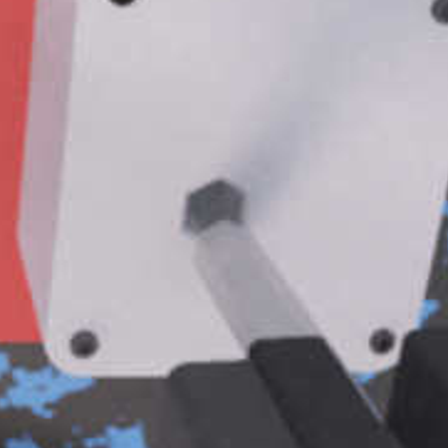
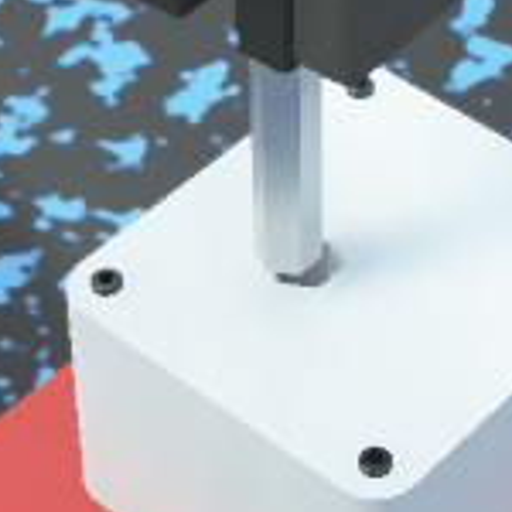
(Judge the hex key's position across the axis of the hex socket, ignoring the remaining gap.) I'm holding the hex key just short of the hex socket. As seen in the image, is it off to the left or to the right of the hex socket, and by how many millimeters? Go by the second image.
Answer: To the left, 2.2 mm
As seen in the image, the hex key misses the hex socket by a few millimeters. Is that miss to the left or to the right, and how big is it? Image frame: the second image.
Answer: To the left, 2.2 mm
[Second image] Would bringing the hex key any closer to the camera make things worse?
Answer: Yes
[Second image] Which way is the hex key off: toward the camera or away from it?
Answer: Toward the camera, 2.9 mm.
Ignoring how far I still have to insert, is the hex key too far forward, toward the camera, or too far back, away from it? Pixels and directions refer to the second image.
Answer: It's too far forward.
